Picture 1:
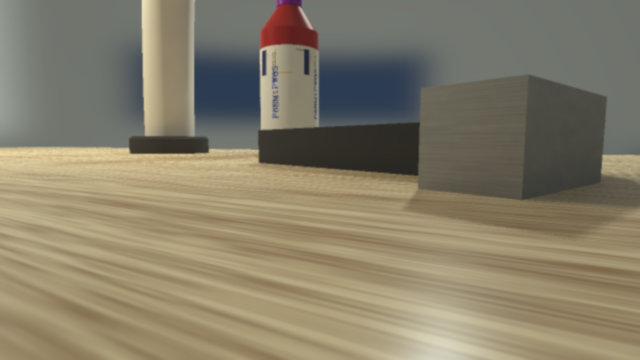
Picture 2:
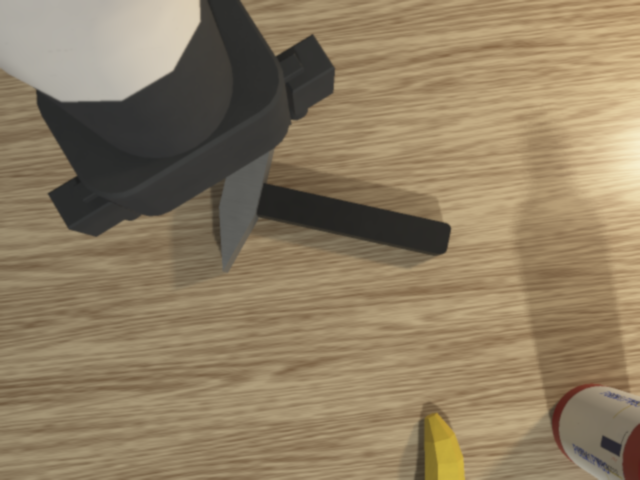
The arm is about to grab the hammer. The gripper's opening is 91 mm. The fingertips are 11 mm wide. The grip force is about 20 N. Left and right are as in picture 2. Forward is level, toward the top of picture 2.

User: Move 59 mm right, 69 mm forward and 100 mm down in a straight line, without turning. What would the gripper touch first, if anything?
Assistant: Nothing
